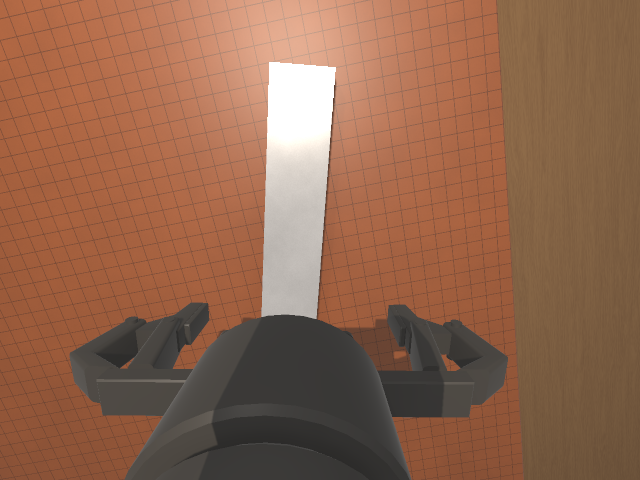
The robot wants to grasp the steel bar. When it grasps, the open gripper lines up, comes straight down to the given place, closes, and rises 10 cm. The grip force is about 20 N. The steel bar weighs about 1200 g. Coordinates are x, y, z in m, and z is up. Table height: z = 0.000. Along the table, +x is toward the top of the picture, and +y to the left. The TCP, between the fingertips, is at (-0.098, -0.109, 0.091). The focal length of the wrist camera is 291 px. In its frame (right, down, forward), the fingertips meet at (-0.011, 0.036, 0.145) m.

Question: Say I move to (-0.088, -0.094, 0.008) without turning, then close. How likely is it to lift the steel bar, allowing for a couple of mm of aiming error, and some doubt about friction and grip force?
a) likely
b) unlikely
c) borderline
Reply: c
